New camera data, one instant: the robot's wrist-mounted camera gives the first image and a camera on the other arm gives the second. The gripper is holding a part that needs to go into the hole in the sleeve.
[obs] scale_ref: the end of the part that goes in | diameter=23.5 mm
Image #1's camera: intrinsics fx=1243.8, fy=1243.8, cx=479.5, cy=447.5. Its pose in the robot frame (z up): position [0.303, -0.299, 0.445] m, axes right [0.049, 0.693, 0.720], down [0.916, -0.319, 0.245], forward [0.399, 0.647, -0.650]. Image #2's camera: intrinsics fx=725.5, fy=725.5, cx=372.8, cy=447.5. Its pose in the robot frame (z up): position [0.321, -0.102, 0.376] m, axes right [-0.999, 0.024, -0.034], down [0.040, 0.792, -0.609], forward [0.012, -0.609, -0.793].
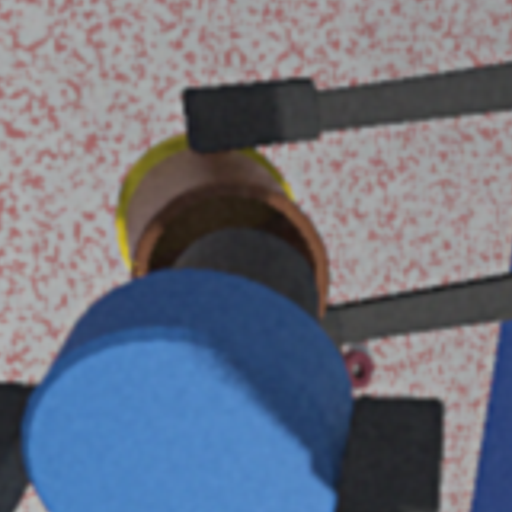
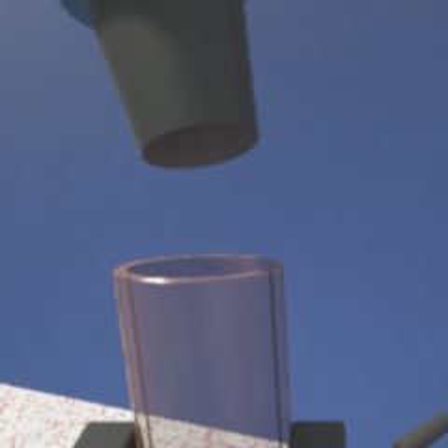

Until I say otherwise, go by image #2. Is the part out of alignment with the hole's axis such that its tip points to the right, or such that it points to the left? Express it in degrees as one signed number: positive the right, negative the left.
+9

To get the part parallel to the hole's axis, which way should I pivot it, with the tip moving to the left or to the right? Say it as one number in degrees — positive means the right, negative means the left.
-9

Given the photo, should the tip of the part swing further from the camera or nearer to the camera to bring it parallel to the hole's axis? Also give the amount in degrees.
further, 20 degrees

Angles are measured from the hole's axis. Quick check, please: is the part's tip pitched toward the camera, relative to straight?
Yes

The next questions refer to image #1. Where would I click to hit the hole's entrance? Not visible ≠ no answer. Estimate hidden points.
[233, 280]

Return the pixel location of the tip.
[246, 296]

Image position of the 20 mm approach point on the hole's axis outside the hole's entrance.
[248, 313]

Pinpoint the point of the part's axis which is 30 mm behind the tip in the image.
[200, 424]

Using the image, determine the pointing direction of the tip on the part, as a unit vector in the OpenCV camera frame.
[0.01, -0.56, 0.83]

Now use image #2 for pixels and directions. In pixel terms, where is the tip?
[201, 147]

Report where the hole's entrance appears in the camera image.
[200, 266]

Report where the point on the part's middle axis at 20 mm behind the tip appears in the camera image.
[170, 19]

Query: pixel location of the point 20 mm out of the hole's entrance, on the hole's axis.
[188, 137]

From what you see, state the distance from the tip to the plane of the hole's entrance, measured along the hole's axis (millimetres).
18.6 mm

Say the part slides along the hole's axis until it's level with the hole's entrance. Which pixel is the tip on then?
[211, 266]

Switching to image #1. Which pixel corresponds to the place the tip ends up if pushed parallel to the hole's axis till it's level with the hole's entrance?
[232, 266]
